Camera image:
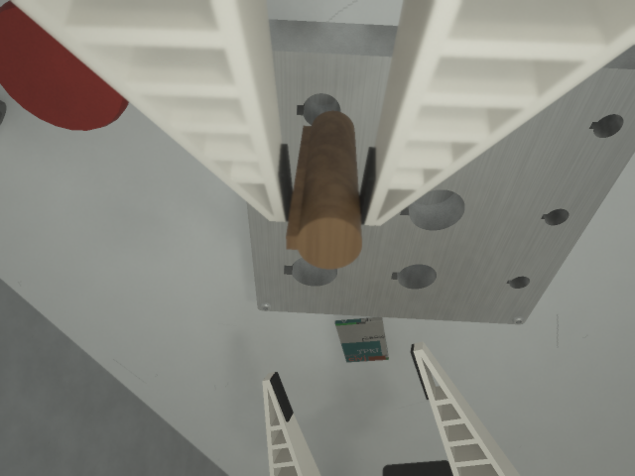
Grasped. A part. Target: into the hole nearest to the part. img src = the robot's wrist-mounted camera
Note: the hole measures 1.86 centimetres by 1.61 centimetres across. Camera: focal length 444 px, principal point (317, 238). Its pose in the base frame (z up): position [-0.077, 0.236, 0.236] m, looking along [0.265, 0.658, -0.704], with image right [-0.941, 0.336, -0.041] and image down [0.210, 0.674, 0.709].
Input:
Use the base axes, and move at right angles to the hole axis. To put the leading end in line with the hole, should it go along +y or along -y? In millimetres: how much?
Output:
9 mm +y
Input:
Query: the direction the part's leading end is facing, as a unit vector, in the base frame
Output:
[0.05, 0.12, -0.99]
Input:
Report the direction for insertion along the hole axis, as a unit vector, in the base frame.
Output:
[0.00, 0.00, -1.00]
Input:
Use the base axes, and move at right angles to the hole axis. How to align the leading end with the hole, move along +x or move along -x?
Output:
+x
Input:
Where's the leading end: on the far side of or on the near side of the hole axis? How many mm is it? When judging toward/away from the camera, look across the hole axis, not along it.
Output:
12 mm to the near side
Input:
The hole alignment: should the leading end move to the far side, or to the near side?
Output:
far side
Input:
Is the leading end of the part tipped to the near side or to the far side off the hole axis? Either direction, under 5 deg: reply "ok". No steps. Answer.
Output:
far side
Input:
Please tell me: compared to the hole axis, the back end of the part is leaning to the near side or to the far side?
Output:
near side
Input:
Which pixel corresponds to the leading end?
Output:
(332, 132)
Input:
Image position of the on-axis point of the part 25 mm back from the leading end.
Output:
(331, 167)
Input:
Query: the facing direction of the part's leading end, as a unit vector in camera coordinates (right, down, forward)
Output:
[0.04, -0.61, 0.79]
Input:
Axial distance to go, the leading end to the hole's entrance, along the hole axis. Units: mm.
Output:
34 mm
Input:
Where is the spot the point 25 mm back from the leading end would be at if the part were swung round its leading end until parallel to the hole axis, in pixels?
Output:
(331, 176)
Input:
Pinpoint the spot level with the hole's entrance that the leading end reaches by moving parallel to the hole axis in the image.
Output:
(334, 85)
